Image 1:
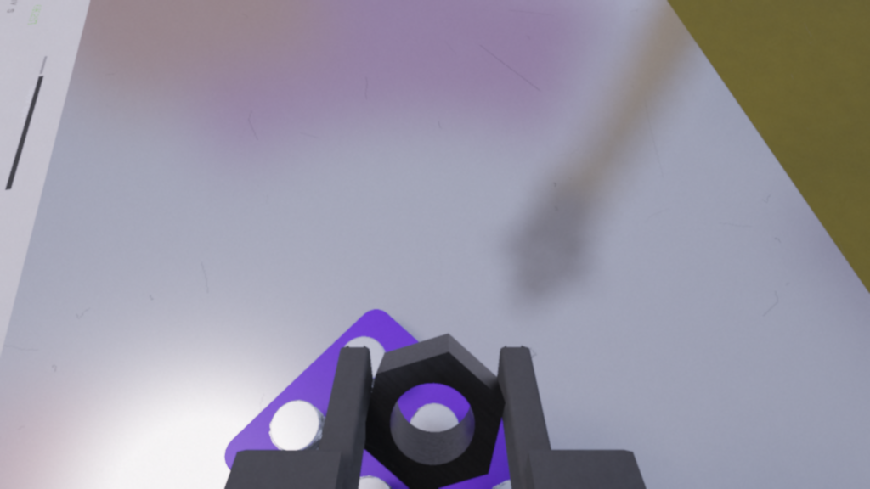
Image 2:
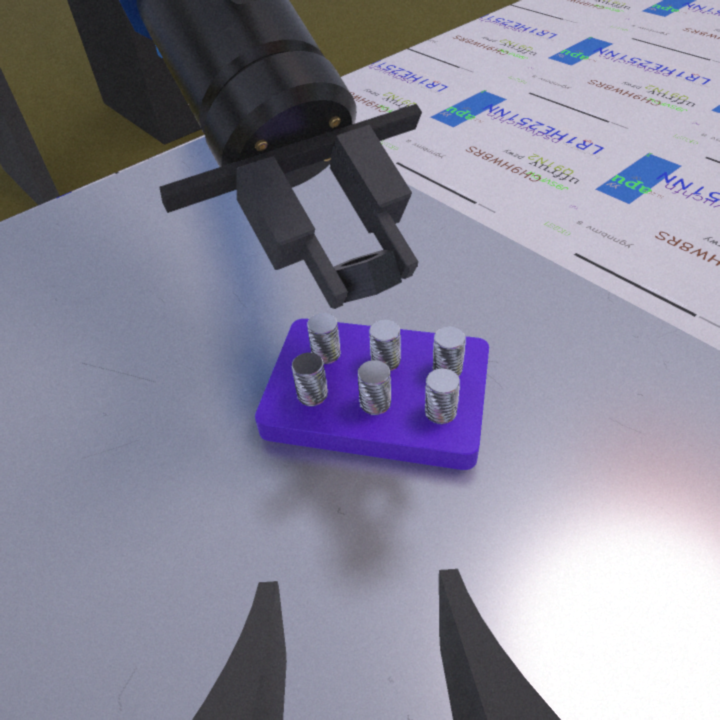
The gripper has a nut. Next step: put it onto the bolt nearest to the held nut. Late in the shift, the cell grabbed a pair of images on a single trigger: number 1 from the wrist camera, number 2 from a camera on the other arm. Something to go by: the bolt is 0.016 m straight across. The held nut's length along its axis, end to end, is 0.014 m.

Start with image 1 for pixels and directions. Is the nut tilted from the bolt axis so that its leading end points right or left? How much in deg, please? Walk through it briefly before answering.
Leading end at [434, 396]
10 mm back along its center line: [432, 416]
If it were straight, that would be at [434, 385]
The difference has a component of 1.4 px left
At about 4.94 px/mm, that's 1.4 / 4.94 = 0.3 mm
Its top leans asin(0.3 / 10) = 2° that way, so its leading end points right
Answer: Right, 2°

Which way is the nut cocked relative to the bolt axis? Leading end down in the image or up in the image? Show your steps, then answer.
Leading end at [434, 396]
10 mm back along its center line: [432, 416]
If it were straight, that would be at [434, 385]
The difference has a component of 28.7 px down in the image
At about 5.08 px/mm, that's 28.7 / 5.08 = 5.6 mm
Its top leans asin(5.6 / 10) = 34° that way, so its leading end points up in the image
Answer: Up

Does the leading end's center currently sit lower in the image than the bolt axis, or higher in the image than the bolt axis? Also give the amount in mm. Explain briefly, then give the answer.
Leading end at [434, 396], bolt at [434, 428]
Gap along the axis ≈ 49.7 mm
Pushed straight on, it lands at [433, 431]
Its miss has a component of 2.7 px down in the image
Scale that way ≈ 3.4 px/mm
Offset = 2.7 / 3.4 = 0.8 mm
Answer: Lower, 0.8 mm
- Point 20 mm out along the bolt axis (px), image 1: [434, 416]
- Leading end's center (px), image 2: [369, 291]
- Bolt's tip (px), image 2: [373, 371]
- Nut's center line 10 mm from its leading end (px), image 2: [362, 268]
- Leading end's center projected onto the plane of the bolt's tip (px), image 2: [373, 370]

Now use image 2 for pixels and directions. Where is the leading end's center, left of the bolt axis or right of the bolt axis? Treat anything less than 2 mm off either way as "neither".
neither
